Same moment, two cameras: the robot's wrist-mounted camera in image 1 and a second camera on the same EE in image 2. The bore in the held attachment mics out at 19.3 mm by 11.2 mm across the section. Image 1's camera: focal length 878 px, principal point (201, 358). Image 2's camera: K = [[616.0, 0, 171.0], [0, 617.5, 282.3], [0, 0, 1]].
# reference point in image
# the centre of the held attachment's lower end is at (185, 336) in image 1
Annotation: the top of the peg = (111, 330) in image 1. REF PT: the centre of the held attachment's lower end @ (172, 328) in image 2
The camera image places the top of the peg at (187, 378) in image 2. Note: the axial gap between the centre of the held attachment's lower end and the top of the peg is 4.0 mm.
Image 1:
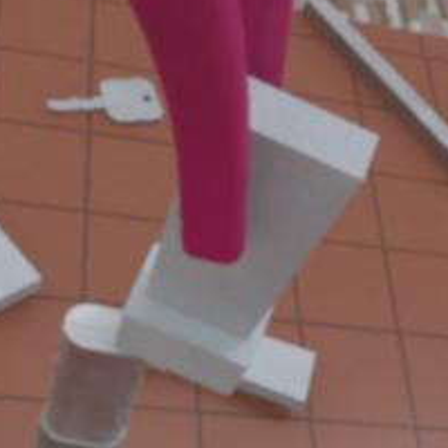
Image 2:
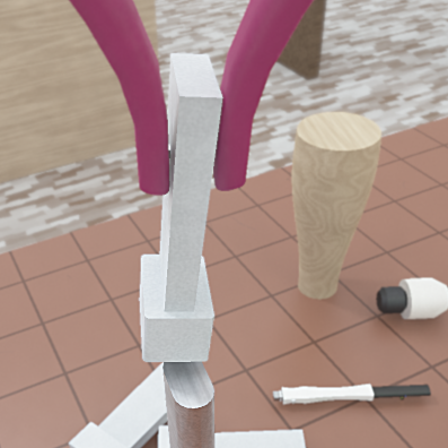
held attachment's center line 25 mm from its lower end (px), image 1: (216, 274)
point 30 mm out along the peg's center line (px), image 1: (138, 234)
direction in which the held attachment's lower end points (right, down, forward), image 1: [-0.22, 0.39, 0.90]
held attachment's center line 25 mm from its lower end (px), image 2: (179, 247)
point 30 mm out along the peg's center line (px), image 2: (183, 284)
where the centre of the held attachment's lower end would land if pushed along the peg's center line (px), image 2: (172, 339)
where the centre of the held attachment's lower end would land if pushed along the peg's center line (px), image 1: (180, 347)

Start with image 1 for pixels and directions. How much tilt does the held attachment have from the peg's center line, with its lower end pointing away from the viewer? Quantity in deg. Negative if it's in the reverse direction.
7

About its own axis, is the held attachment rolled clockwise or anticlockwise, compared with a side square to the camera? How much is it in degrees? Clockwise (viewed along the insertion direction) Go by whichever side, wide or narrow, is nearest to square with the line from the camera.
3 degrees anticlockwise

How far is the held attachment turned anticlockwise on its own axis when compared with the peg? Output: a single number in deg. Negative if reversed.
-13

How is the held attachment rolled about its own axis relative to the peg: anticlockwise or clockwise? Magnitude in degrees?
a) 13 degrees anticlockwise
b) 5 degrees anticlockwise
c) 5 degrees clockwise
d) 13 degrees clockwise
d

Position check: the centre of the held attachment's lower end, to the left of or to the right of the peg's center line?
right

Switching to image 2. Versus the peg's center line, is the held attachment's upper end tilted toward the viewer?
no

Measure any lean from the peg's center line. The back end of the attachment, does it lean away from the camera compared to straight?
Yes
